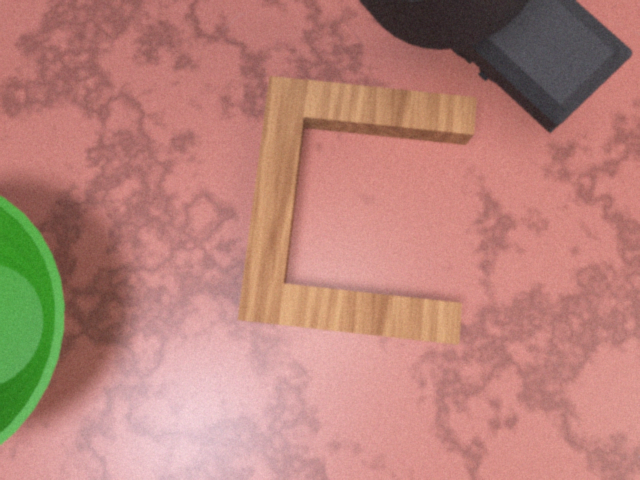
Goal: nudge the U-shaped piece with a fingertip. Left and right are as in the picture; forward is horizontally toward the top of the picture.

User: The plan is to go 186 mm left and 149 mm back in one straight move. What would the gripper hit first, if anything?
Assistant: The bowl
